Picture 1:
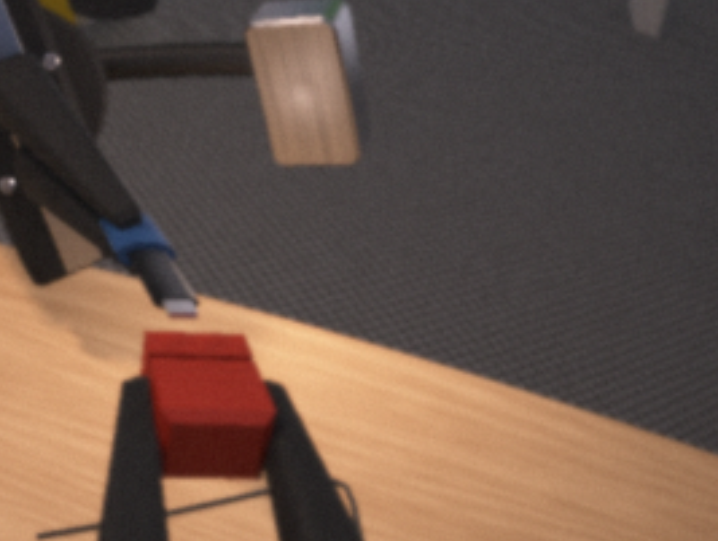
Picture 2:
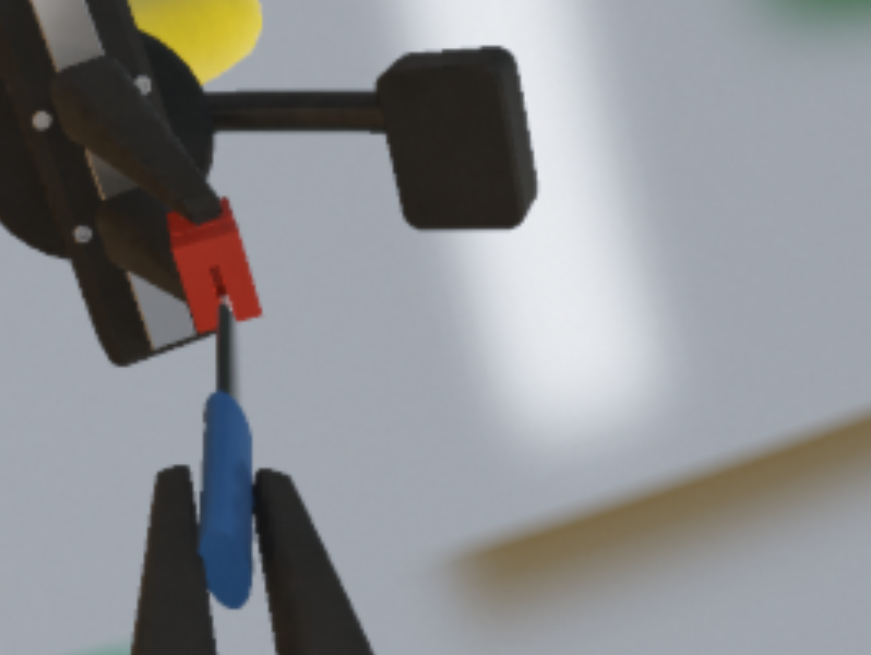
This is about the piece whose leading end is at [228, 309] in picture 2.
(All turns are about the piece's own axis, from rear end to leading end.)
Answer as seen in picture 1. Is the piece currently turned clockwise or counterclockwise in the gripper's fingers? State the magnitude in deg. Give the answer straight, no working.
Clockwise, 22 degrees
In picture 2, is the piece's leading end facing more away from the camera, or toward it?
Away
